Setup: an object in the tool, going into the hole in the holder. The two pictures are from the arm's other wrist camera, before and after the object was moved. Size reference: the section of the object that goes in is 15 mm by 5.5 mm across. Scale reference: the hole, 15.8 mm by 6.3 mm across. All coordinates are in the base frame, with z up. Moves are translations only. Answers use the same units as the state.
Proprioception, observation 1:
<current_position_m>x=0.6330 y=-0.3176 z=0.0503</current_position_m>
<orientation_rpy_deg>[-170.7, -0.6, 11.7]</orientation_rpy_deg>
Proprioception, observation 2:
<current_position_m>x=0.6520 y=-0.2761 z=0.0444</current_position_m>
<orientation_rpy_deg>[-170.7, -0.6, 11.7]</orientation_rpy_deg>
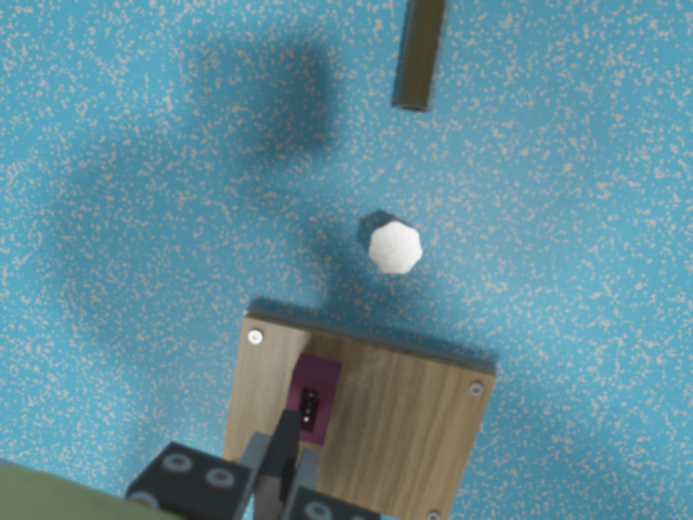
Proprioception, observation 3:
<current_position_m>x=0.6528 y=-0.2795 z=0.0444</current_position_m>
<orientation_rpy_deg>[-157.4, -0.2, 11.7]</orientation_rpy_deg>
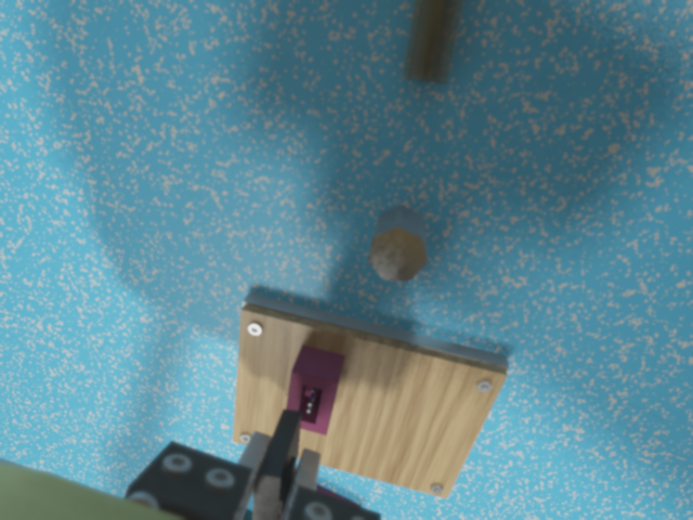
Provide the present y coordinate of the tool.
-0.2795 m

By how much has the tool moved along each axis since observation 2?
x=0.0008 y=-0.0034 z=0.0000
